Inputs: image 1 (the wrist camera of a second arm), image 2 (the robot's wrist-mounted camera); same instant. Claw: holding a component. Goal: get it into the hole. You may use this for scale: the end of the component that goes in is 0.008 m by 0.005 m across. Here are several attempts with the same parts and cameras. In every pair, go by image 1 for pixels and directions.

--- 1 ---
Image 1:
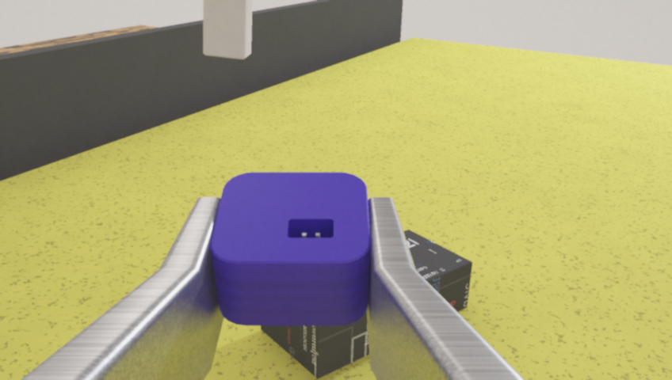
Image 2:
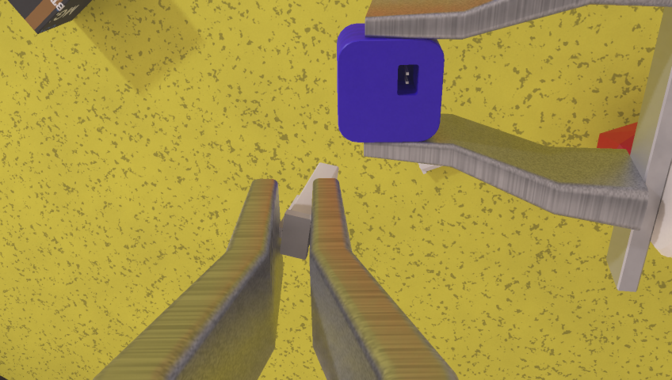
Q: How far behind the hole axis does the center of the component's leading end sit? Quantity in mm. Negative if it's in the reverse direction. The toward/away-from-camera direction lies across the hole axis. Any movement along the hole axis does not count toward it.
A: +23.2
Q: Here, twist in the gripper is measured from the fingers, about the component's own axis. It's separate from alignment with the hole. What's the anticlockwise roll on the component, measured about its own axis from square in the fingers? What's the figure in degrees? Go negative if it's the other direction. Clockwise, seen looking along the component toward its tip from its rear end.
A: -9
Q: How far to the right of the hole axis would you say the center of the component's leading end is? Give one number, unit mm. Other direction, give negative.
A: -13.1
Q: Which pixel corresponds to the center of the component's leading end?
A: (227, 54)

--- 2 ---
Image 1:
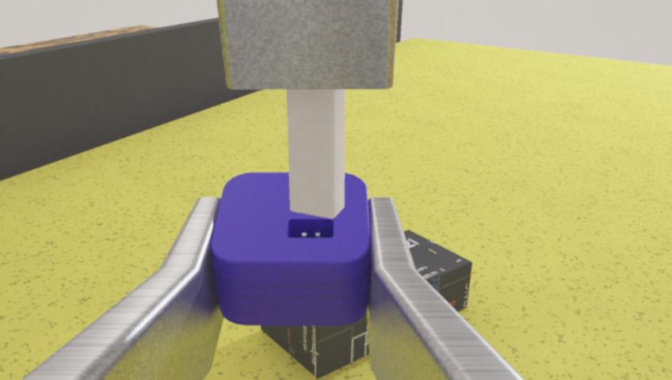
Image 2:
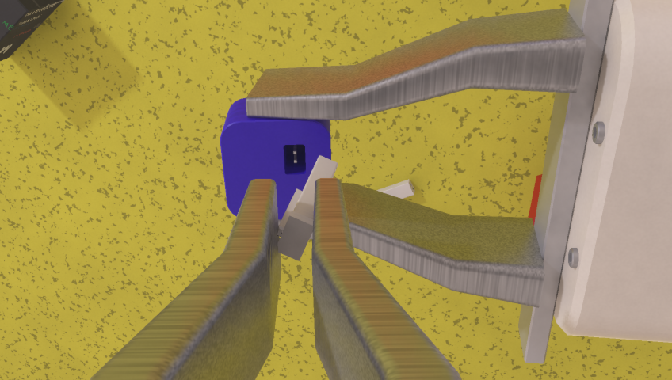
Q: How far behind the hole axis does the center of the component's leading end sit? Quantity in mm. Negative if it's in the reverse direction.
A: -7.3
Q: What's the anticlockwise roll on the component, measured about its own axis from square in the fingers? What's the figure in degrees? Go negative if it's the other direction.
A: -22
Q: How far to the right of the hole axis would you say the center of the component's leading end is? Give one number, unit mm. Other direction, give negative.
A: +1.2
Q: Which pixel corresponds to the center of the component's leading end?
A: (317, 209)

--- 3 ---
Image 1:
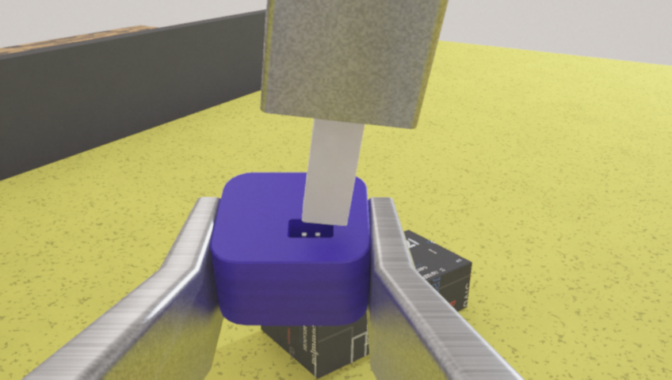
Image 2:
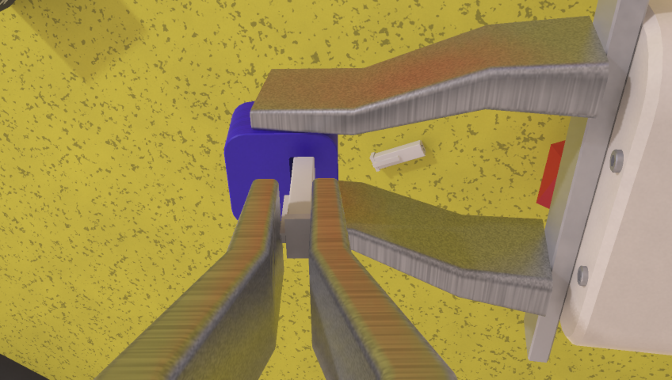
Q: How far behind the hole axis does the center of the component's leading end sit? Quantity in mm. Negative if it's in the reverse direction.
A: -1.3
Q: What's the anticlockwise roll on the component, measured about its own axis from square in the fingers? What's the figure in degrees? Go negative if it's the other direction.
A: 0
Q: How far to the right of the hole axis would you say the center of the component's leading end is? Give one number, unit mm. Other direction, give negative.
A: +2.6
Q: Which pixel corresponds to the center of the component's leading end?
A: (324, 216)

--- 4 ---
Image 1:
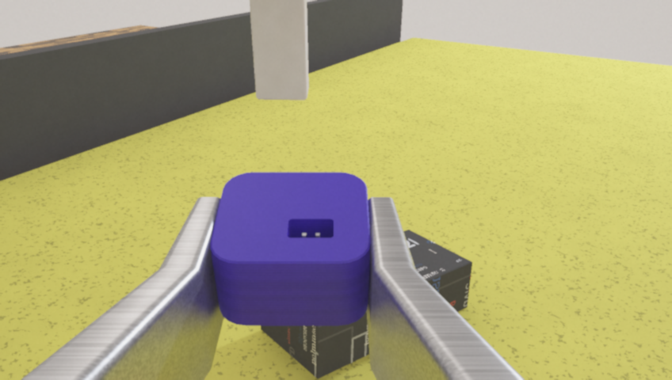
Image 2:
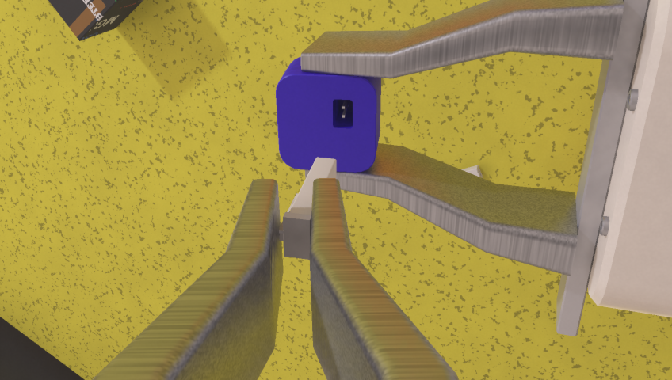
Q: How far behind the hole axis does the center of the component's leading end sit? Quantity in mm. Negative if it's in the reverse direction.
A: +0.8
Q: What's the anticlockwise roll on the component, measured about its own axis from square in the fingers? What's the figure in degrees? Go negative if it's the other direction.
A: -2
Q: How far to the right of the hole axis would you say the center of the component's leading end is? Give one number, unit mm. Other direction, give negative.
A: -3.8
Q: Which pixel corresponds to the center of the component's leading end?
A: (282, 93)

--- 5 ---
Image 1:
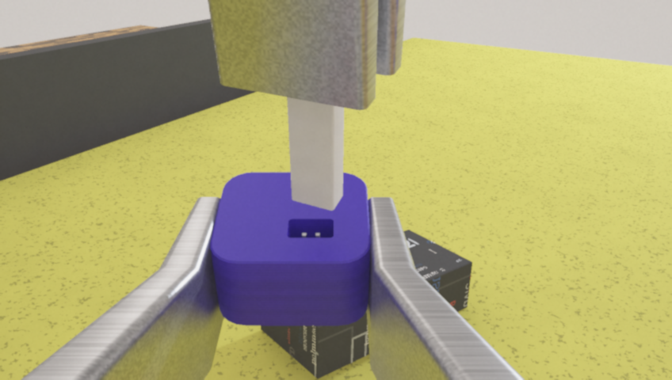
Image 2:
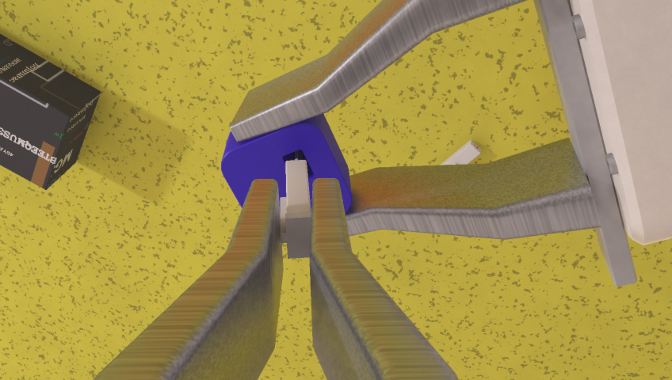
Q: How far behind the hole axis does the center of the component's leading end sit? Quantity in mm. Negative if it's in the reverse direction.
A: -0.4
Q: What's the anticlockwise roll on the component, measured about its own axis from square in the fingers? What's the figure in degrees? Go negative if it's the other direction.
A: 0
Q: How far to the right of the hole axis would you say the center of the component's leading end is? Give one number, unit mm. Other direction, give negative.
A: +1.3
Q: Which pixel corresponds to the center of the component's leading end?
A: (317, 198)

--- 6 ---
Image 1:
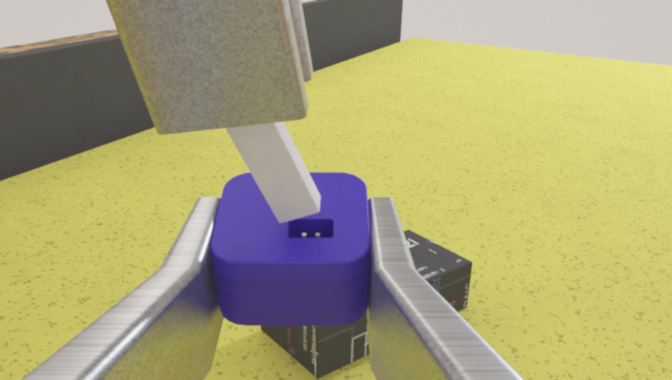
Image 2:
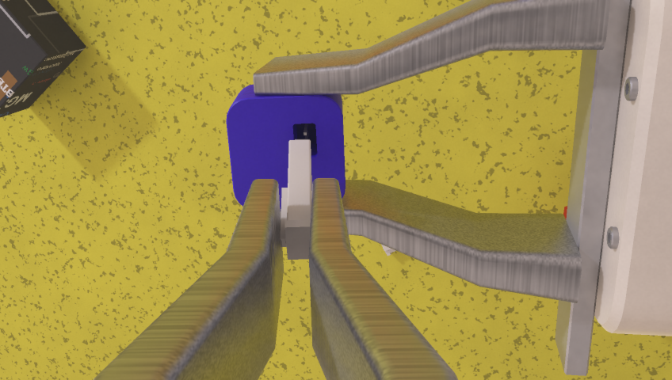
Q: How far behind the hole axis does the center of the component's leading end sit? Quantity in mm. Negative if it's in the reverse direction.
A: +1.2
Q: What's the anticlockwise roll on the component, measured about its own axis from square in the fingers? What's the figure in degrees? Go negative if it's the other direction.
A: 0
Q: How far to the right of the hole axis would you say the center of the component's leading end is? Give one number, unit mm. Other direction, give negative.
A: -1.8
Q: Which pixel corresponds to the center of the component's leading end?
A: (300, 210)
